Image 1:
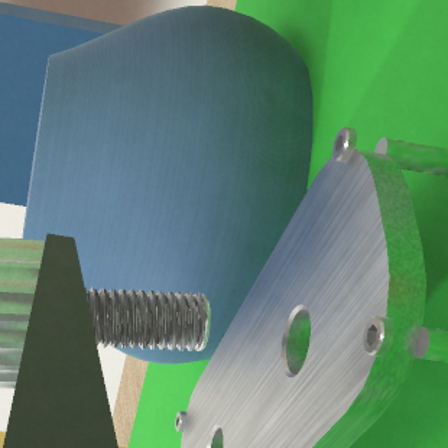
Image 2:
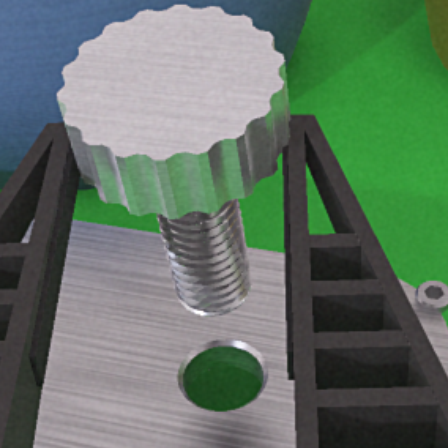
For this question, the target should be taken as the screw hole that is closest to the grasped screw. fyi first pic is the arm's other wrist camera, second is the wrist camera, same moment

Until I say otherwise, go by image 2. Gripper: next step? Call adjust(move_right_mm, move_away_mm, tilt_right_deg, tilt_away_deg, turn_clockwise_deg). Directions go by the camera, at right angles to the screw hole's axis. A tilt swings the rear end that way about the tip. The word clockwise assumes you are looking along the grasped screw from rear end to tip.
adjust(-0.1, -1.6, 3, 5, 0)
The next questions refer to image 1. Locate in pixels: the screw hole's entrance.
(295, 340)
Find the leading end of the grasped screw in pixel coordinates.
(202, 322)
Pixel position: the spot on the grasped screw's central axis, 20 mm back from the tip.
(103, 317)
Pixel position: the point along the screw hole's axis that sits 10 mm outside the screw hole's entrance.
(247, 333)
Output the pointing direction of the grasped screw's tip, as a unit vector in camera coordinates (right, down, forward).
[0.99, 0.04, 0.15]
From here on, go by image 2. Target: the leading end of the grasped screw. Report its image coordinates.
(214, 287)
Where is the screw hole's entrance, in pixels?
(222, 374)
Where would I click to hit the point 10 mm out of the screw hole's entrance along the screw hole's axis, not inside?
(218, 334)
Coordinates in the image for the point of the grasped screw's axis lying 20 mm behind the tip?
(196, 200)
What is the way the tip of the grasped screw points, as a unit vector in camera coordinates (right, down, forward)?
[0.10, 0.67, 0.73]
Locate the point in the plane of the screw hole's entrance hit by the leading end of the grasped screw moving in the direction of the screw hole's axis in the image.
(222, 366)
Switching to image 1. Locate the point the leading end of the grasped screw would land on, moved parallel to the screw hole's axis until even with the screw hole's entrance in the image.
(293, 336)
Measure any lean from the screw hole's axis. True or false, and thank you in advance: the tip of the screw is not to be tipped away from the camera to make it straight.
True
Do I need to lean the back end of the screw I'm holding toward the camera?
No.
